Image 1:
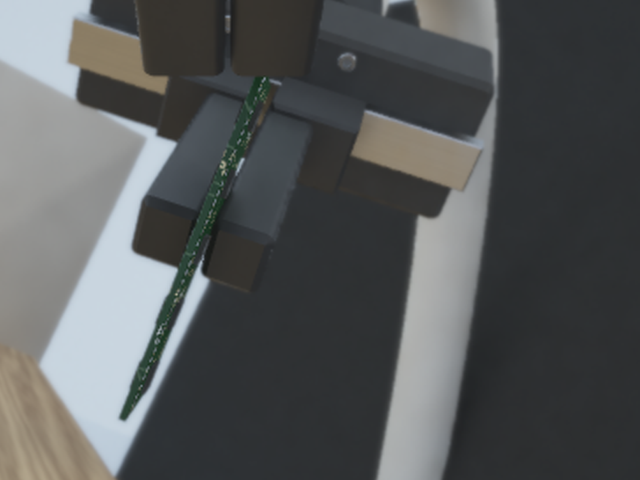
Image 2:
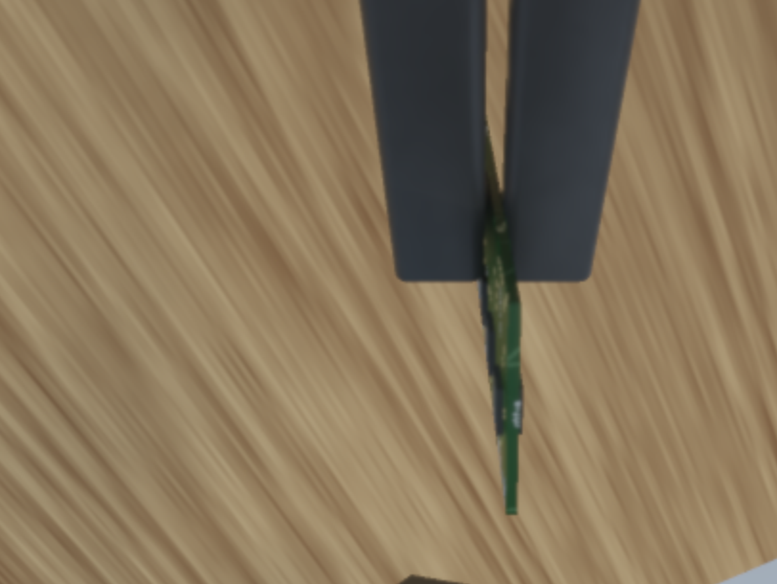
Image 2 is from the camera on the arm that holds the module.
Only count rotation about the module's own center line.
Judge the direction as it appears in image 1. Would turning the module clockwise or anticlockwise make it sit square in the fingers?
anticlockwise
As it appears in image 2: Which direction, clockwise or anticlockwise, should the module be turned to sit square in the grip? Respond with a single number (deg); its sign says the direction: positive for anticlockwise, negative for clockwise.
-4
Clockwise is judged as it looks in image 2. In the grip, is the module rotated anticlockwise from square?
yes
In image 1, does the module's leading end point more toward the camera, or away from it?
toward
